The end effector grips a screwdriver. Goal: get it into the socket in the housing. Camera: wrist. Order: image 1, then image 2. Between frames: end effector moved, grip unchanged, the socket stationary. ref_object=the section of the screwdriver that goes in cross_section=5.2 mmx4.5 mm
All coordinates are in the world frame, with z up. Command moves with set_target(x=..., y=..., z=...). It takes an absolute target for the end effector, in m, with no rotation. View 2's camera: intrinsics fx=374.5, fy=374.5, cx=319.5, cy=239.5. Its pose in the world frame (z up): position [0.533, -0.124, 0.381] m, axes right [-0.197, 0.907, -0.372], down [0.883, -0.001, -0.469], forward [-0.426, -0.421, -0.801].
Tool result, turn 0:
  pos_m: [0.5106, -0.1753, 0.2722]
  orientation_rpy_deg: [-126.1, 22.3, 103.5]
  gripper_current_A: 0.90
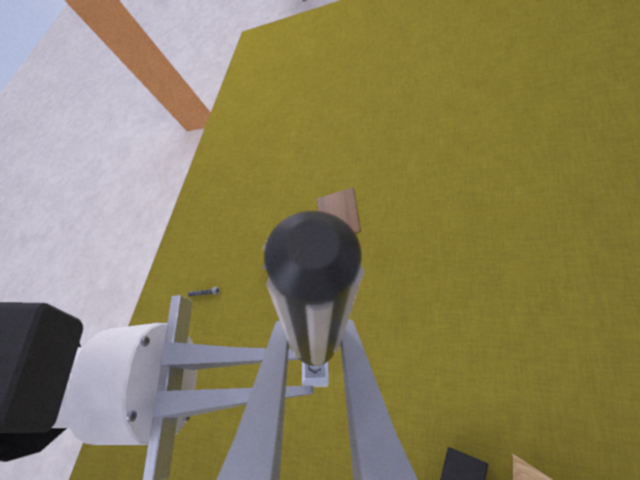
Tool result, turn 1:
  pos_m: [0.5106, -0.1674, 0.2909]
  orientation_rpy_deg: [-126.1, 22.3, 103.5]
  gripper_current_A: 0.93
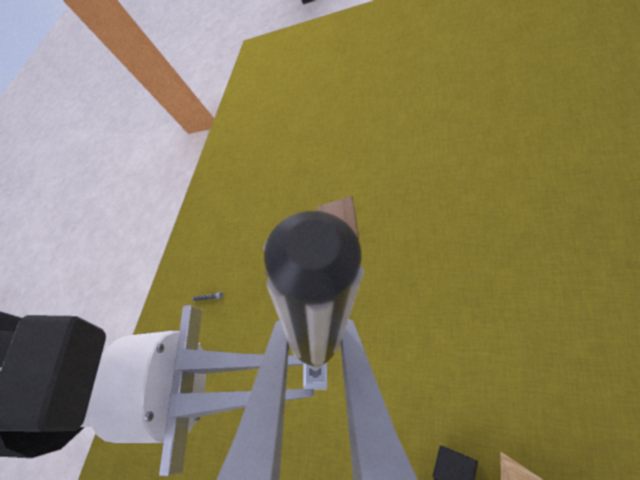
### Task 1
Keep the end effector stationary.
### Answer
set_target(x=0.5106, y=-0.1674, z=0.2909)

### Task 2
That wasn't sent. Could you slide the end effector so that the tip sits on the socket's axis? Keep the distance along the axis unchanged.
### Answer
set_target(x=0.5109, y=-0.1675, z=0.2909)
